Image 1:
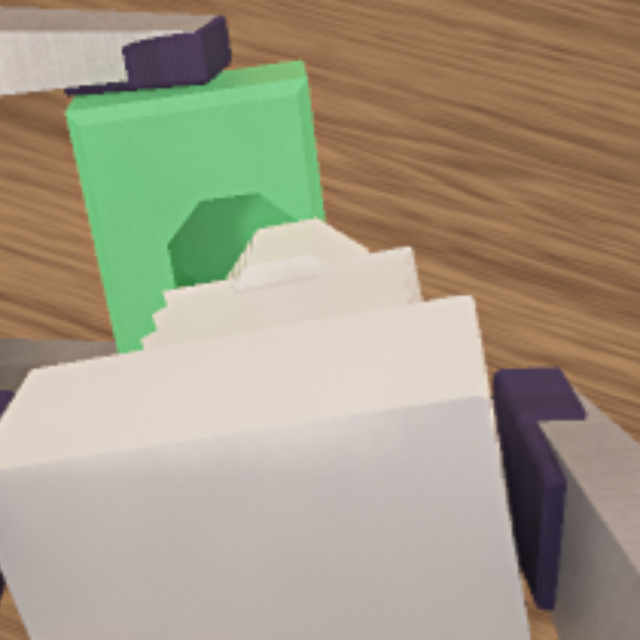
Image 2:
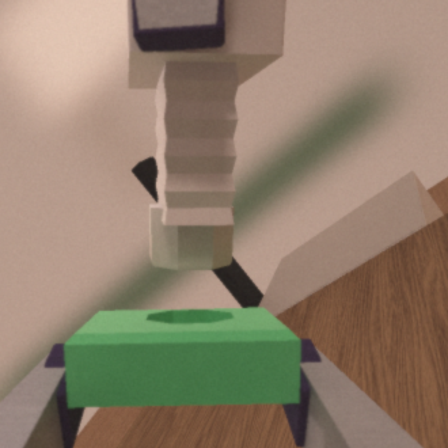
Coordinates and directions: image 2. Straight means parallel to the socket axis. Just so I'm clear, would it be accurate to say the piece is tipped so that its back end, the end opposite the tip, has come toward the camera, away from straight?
Yes

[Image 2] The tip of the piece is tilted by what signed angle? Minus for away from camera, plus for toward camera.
-8°

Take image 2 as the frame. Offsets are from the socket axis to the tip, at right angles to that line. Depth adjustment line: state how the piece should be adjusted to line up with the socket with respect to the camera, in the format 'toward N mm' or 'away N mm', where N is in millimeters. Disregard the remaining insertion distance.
toward 9.7 mm
